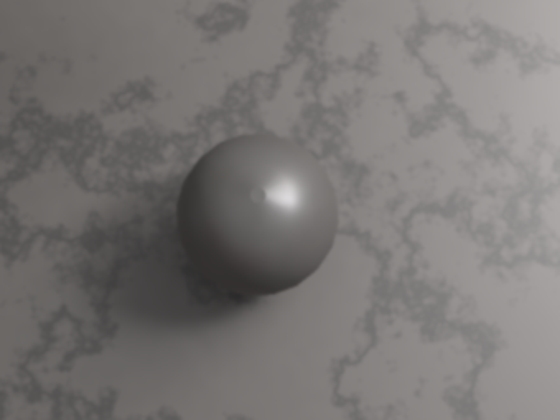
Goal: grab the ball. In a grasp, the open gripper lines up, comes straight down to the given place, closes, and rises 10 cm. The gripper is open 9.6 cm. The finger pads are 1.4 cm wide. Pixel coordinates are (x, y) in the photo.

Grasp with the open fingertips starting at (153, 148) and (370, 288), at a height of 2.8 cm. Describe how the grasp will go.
It's held firmly, and lifts cleanly.
